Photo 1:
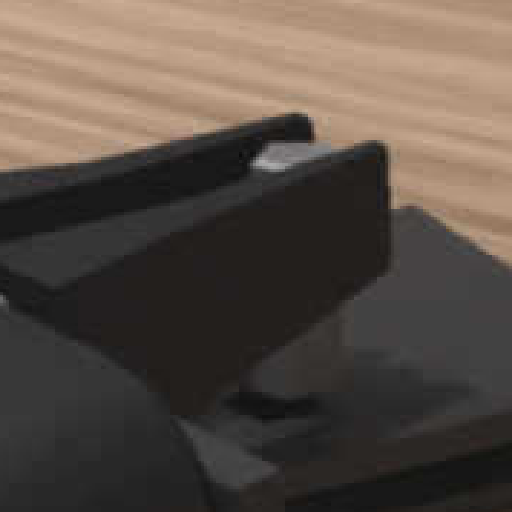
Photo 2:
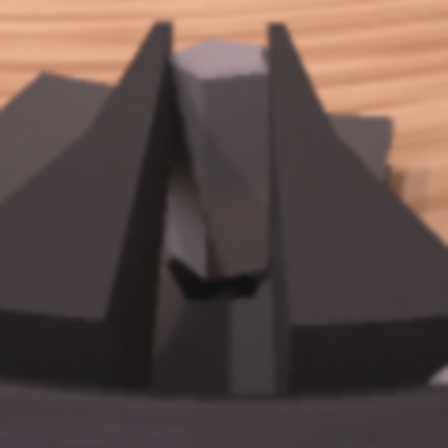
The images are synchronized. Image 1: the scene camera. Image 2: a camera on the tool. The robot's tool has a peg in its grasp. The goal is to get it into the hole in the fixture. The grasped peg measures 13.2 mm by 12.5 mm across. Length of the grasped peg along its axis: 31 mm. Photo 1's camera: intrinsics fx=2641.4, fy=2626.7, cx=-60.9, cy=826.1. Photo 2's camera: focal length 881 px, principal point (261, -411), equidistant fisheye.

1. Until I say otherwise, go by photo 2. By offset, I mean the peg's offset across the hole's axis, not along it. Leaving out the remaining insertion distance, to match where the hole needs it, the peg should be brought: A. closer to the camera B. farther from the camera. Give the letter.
A

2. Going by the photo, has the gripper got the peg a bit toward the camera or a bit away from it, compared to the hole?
A bit away from the camera, 1 mm.

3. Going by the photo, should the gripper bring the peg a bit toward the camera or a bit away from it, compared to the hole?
A bit toward the camera, 1 mm.

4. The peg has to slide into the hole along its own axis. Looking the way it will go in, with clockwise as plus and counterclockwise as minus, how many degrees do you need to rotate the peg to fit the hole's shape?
+14°

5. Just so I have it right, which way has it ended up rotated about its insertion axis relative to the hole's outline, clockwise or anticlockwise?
Anticlockwise

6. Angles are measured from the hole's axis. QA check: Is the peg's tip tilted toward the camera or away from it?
The tip is tilted 5° toward the camera.

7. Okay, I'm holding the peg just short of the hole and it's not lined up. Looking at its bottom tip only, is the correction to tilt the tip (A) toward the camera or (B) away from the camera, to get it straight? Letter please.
B
